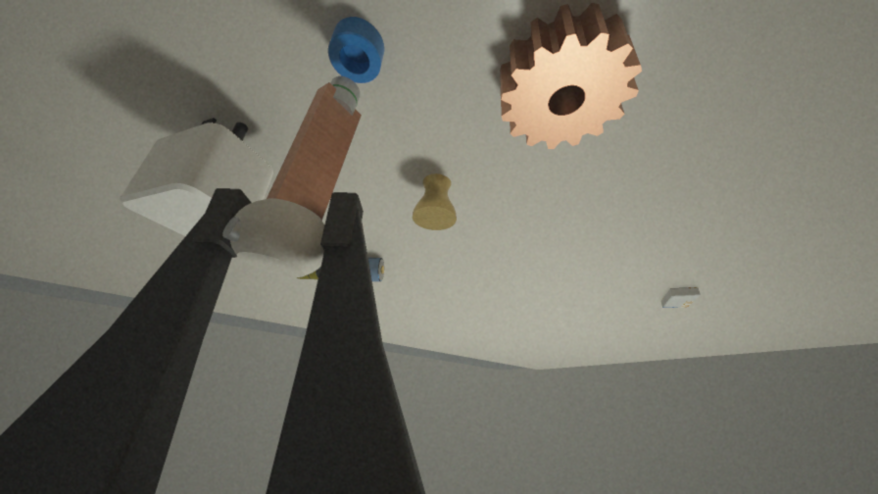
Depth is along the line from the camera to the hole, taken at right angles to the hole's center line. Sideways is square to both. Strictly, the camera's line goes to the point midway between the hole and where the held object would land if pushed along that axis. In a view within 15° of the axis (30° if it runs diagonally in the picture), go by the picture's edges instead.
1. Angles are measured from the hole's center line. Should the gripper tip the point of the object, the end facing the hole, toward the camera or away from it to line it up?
Away from it
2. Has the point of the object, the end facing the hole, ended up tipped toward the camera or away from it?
Toward the camera
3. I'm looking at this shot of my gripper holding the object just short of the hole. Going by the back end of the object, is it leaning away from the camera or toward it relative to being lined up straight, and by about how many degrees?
Away from the camera, 6°
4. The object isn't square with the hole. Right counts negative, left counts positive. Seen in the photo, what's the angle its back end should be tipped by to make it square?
-4°
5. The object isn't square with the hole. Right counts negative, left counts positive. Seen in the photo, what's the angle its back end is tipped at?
4°
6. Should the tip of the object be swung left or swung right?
It should be swung left.
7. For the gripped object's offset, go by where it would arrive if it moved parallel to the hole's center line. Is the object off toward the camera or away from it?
away
